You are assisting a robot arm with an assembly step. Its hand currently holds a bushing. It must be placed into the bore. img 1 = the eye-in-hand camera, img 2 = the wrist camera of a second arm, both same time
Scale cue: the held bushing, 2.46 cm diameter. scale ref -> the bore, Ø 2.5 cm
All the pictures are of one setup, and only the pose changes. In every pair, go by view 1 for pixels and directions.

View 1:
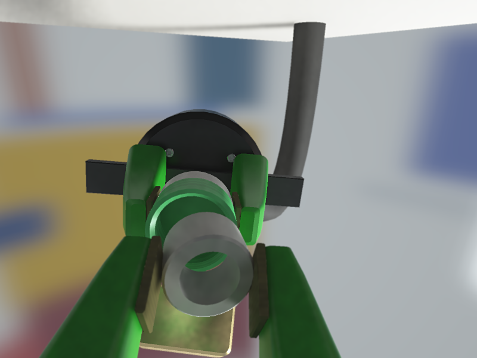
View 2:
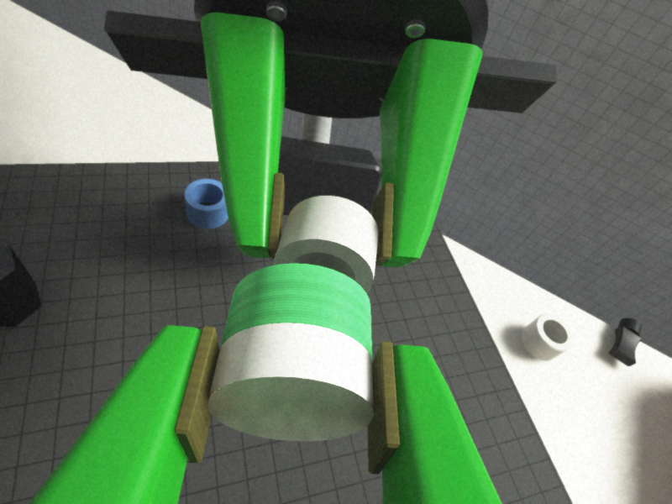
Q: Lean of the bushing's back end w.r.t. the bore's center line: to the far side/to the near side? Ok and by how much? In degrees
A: 0°
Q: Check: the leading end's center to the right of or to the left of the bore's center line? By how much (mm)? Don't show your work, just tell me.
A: Right, 4.2 mm
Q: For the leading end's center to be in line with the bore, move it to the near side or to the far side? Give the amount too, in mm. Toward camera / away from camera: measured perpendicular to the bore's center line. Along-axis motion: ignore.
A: Near side, 0.7 mm
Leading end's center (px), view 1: (203, 248)
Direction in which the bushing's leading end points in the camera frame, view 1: [-0.21, -0.27, 0.94]

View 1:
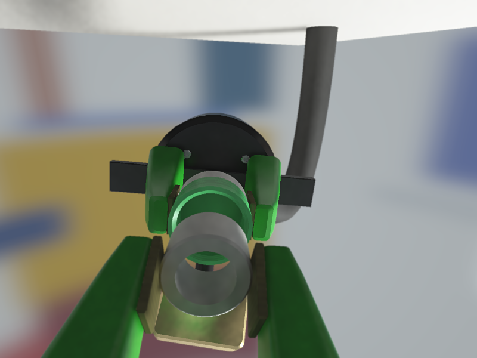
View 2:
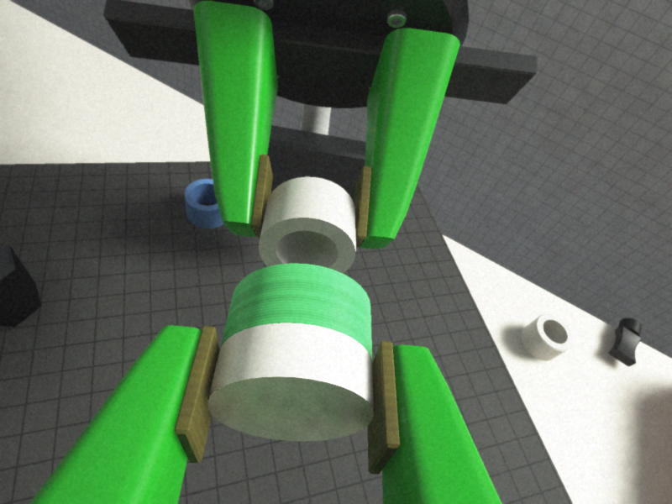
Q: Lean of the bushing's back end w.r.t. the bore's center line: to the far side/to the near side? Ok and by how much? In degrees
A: 0°
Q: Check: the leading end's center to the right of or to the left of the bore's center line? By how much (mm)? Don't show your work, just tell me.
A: 0.0 mm
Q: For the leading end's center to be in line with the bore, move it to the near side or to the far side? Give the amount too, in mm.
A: 0.0 mm
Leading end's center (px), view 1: (208, 249)
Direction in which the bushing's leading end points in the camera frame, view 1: [-0.06, -0.26, 0.96]

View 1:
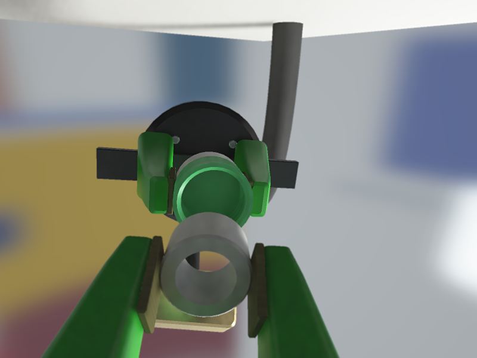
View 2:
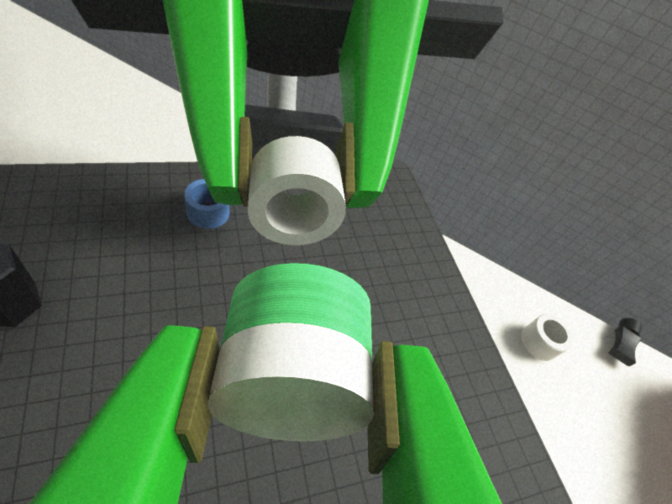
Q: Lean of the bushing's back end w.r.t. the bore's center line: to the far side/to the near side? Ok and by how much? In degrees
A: Near side, 1°
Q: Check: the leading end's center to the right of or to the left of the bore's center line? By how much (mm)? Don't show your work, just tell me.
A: Left, 5.2 mm
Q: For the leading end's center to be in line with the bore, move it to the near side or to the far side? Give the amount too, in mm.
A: Near side, 5.8 mm
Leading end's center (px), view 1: (208, 249)
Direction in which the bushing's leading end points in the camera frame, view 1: [-0.06, -0.26, 0.96]

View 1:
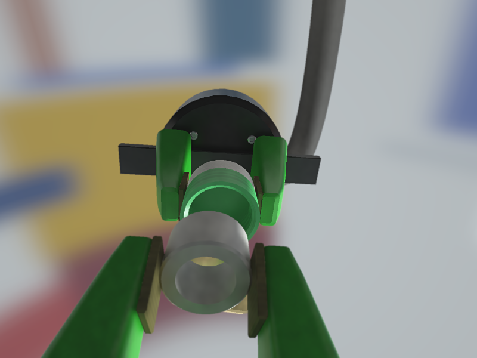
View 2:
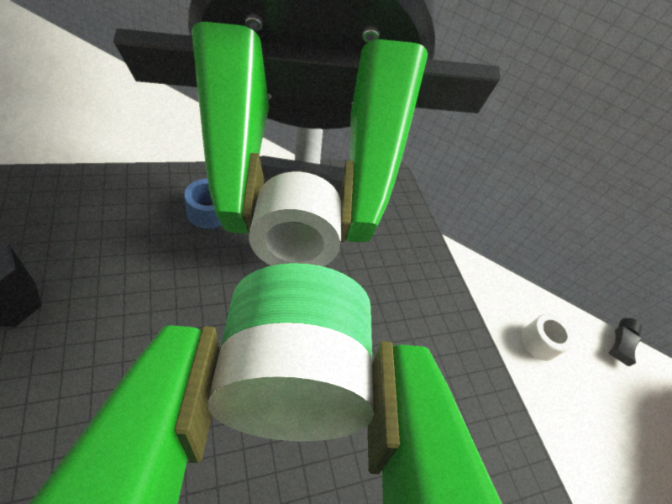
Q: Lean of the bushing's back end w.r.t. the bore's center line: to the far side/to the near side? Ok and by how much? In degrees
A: 0°
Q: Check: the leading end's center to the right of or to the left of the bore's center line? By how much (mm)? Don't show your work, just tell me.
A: Left, 3.5 mm
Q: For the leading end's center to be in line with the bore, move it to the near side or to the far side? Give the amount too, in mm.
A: Far side, 3.6 mm
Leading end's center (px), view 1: (208, 245)
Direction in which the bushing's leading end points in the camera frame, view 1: [-0.04, -0.39, 0.92]
